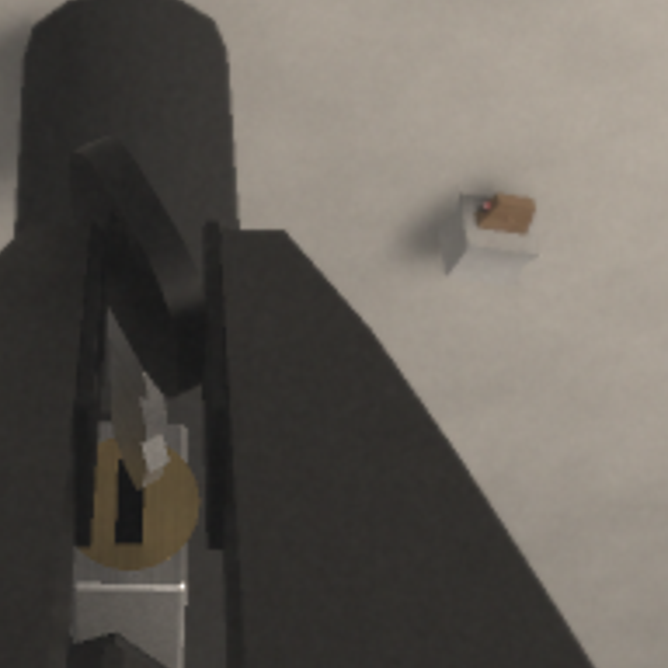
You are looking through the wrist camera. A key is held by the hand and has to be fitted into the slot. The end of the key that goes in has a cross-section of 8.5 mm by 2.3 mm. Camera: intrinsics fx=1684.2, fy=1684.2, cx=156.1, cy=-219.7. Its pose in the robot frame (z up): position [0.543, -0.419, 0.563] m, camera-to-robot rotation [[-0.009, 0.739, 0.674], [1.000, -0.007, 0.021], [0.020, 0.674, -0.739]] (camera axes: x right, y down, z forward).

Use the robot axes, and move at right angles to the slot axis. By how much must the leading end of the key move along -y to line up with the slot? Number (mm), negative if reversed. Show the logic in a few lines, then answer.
Move right ≈ -1.2 mm, along [0.00, 1.00, 0.01]
Move farther from the camera ≈ -0.1 mm, along [0.05, 0.01, -1.00]
y: -1.2 × 1.0 + -0.1 × 0.01 = -1.2 mm
Final answer: 1.2
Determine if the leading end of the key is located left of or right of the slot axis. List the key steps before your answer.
Tip at (141, 474), slot at (130, 501)
Gap along the axis ≈ 5.4 mm
Pushed straight in, it lands at (141, 500)
Its miss has a component of 11.5 px right
Scale that way ≈ 9.62 px/mm
Offset = 11.5 / 9.62 = 1.2 mm
Final answer: Right
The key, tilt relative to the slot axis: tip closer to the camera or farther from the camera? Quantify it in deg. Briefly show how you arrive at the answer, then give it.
If it were straight, the key would be seen about 28° from end-on
It's seen about 25° from end-on
Its rear end leans 28 - 25 = 3° closer to the camera, so its tip points farther from the camera
Final answer: 3 degrees farther
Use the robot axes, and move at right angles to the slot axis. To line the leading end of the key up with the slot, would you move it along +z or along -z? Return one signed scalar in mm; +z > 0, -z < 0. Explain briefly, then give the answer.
Move right ≈ -1.2 mm, along [0.00, 1.00, 0.01]
Move farther from the camera ≈ -0.1 mm, along [0.05, 0.01, -1.00]
z: -1.2 × 0.01 + -0.1 × -1.0 = 0.1 mm
Final answer: 0.1
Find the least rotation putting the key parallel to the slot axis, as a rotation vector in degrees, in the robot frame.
[0, -3, -1]
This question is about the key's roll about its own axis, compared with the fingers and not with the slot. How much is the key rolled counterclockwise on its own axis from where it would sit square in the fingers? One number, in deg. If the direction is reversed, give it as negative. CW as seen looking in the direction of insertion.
29
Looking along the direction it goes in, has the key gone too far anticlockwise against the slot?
Yes
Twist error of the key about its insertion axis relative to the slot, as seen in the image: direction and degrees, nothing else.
counterclockwise 29°
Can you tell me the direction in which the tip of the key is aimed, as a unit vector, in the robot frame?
[1.00, 0.01, -0.01]
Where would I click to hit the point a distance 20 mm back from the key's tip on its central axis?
(140, 378)
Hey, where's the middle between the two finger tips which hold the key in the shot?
(154, 279)
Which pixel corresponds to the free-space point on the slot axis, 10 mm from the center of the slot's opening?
(129, 451)
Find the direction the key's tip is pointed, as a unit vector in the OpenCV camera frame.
[0.00, 0.73, 0.68]
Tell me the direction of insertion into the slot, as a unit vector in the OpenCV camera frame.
[-0.01, 0.77, 0.64]
